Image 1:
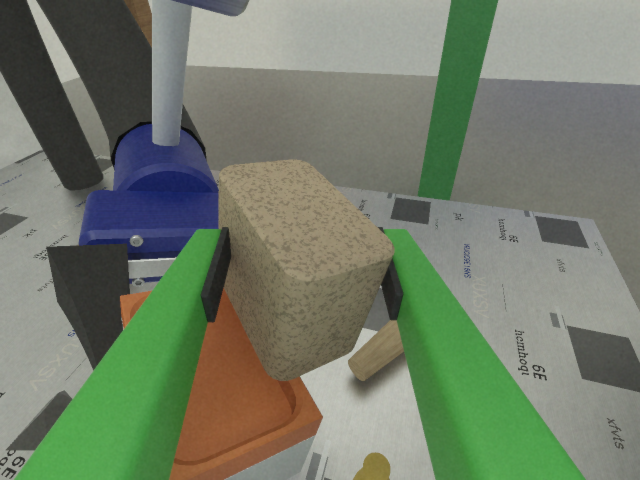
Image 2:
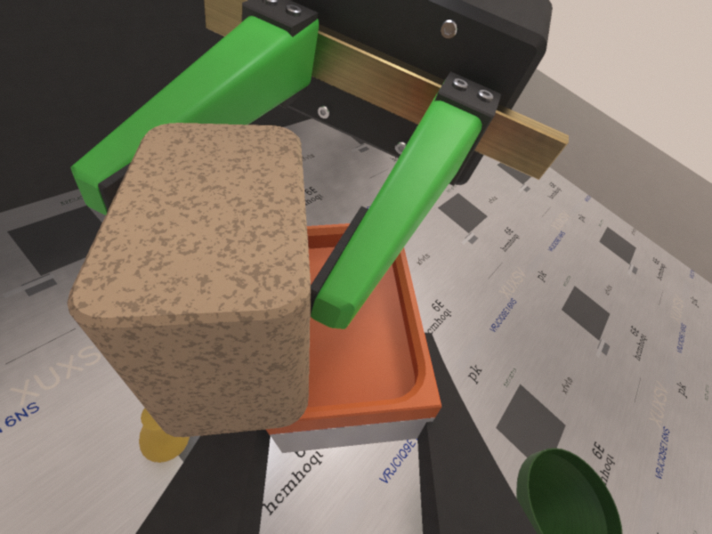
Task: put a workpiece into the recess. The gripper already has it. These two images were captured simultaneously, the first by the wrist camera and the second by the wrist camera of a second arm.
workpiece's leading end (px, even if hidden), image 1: [282, 305]
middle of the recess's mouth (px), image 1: [212, 350]
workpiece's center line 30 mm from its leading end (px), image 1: [296, 233]
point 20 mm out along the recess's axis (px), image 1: [218, 295]
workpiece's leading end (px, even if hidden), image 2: [242, 329]
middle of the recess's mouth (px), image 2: [343, 302]
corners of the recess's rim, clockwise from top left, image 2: [282, 234], [389, 227], [425, 393], [277, 408]
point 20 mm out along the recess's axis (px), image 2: [341, 253]
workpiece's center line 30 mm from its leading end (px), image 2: [221, 238]
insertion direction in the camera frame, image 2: [-0.01, 0.61, 0.79]
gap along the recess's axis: 3.0 mm
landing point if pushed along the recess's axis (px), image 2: [245, 335]
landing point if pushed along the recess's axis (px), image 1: [280, 312]
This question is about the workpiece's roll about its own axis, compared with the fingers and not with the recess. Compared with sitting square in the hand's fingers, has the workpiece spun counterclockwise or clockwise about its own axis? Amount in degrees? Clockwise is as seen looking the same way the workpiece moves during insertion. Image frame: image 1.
counterclockwise, 29°
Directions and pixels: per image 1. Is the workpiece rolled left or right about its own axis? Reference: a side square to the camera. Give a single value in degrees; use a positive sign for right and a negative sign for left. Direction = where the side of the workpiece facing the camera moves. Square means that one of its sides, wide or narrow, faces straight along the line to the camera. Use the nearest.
35
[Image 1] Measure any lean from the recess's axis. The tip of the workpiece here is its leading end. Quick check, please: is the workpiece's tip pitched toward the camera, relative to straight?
No
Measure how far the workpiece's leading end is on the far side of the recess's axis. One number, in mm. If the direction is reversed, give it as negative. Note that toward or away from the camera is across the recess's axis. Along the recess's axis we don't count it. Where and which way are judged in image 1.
18.4
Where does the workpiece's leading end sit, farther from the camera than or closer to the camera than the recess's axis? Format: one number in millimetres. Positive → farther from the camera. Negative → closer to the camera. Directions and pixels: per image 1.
18.4
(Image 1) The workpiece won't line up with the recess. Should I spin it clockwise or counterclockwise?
Spin it 2° clockwise.
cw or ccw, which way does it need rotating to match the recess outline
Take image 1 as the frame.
cw
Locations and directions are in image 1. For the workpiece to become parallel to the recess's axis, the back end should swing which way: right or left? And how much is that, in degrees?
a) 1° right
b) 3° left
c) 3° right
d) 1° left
c
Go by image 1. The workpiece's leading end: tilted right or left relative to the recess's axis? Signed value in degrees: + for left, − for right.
-3
